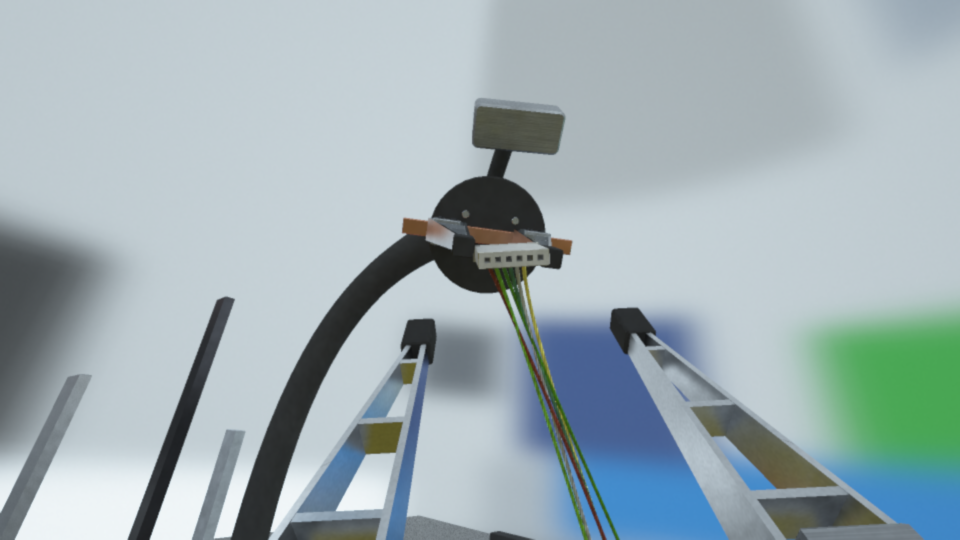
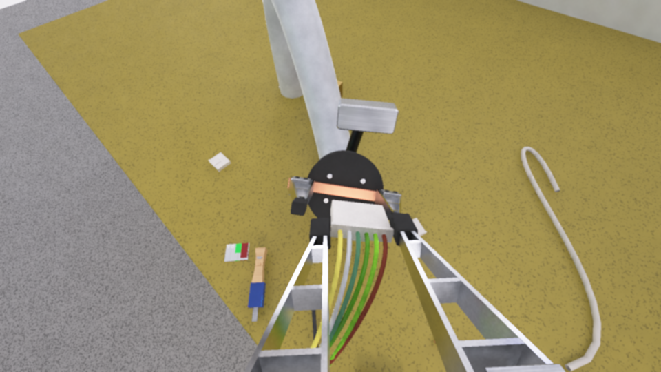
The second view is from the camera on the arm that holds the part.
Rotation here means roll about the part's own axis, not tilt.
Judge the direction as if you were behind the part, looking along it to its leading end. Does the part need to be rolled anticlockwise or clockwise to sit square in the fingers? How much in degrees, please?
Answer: 11° anticlockwise

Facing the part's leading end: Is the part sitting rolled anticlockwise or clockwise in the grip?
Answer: anticlockwise

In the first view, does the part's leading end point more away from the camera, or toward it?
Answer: toward

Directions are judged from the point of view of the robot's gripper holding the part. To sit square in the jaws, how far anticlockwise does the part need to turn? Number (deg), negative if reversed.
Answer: 11
